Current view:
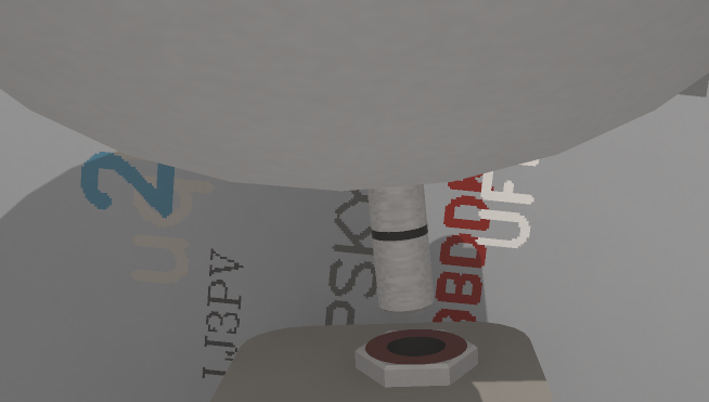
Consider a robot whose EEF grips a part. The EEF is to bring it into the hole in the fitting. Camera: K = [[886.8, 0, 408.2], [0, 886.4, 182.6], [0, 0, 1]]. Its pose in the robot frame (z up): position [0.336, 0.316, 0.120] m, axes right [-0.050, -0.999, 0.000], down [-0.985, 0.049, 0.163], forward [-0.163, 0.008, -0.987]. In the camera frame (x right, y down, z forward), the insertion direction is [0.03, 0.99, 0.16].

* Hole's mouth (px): (416, 346)
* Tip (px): (407, 310)
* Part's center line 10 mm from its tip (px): (399, 225)
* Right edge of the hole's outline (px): (445, 345)
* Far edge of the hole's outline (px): (415, 336)
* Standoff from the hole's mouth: 5 mm
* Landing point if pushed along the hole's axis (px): (408, 352)
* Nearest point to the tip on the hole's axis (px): (414, 304)
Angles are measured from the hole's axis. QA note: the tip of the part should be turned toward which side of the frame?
Left
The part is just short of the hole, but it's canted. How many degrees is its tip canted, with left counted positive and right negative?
-3°
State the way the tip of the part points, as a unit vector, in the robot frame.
[-1.00, -0.04, 0.00]
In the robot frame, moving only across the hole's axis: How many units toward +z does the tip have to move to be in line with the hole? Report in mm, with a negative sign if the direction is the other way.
-2
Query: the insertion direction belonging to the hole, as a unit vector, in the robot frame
[-1.00, 0.02, 0.00]
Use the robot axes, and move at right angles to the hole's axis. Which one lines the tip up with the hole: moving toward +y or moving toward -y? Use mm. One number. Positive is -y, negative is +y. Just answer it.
+1
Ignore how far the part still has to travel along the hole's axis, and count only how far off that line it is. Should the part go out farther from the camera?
Yes
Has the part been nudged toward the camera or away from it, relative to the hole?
Toward it
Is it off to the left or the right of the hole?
left
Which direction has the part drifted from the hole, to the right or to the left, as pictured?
It has drifted to the left.
